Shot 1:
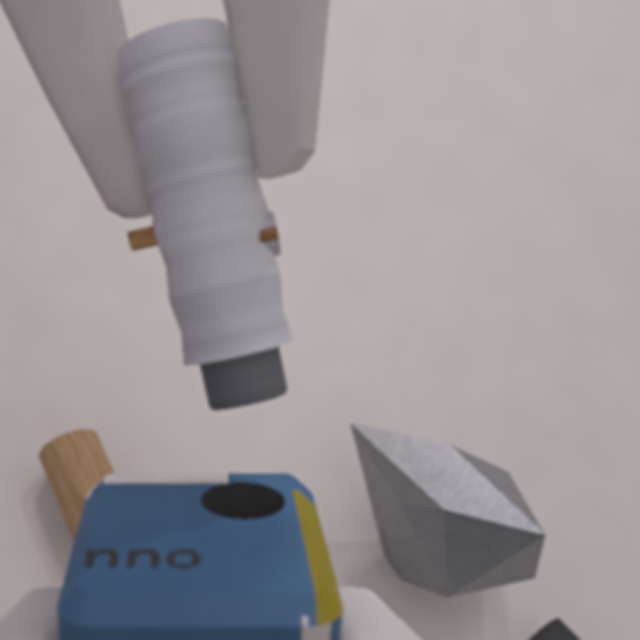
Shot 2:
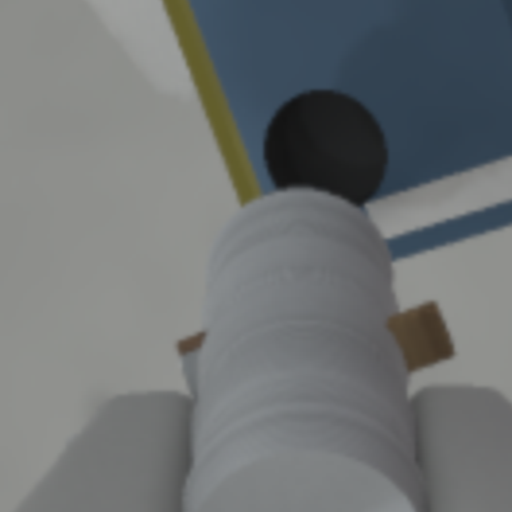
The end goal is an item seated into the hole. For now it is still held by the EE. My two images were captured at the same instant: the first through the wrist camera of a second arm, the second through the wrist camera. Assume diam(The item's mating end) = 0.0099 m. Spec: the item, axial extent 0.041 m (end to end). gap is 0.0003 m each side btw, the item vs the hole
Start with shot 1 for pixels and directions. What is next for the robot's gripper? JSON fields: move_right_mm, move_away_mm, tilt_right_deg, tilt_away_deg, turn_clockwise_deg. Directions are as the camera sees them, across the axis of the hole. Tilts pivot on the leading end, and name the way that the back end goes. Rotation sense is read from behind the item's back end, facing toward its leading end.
{"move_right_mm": -0.4, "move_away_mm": -4.6, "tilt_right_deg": 14, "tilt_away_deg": -13, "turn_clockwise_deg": 0}
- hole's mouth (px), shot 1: (243, 500)
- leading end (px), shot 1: (248, 401)
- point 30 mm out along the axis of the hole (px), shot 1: (249, 247)
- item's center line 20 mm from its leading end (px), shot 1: (212, 232)
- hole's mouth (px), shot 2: (324, 153)
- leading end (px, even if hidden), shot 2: (298, 244)
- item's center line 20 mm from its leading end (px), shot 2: (301, 369)
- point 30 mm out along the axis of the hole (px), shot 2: (198, 253)
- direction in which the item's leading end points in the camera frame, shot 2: [0.02, -0.38, 0.92]
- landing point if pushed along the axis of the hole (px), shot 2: (337, 208)
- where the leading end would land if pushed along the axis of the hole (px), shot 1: (246, 484)

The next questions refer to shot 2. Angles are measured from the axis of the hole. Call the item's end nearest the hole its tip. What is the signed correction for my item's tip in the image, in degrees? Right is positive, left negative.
17°

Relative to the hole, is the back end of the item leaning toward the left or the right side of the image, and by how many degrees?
Toward the right side, 17 degrees
